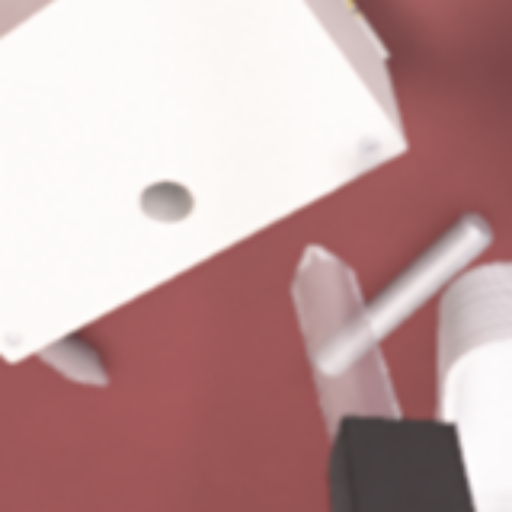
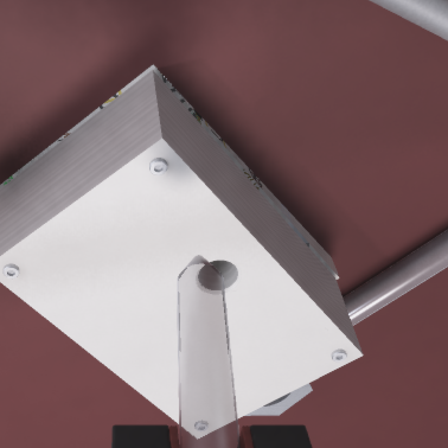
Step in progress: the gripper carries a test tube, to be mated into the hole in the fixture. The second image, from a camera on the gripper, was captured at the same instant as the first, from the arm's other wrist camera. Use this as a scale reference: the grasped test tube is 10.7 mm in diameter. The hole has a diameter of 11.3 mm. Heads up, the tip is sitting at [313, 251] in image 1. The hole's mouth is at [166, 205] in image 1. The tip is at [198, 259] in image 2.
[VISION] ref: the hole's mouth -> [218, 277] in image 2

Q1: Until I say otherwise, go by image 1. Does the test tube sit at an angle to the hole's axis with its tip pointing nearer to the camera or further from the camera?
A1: Further
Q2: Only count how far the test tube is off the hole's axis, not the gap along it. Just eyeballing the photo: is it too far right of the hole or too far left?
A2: It's too far right.
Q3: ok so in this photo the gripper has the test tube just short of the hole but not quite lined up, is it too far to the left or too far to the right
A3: too far to the right
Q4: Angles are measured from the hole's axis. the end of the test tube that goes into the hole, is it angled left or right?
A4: left
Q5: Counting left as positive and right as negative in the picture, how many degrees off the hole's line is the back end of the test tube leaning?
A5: -6°
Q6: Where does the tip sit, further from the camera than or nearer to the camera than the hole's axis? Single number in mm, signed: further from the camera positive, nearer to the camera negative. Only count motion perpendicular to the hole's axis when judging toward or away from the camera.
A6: -6.8
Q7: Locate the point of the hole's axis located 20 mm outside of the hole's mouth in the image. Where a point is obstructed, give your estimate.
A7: [163, 271]
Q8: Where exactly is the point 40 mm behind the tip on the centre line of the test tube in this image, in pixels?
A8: [360, 409]
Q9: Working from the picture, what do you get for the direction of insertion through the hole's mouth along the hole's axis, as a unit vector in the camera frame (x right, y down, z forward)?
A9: [0.00, -0.67, 0.74]
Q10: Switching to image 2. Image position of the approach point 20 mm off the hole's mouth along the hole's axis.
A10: [228, 327]
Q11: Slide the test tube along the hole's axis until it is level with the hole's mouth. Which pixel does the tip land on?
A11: [188, 201]
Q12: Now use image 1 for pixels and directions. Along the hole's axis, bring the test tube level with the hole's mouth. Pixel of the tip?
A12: [304, 173]
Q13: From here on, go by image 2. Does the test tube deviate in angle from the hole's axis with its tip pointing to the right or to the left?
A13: Right
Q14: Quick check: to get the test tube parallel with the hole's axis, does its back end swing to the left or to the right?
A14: Right
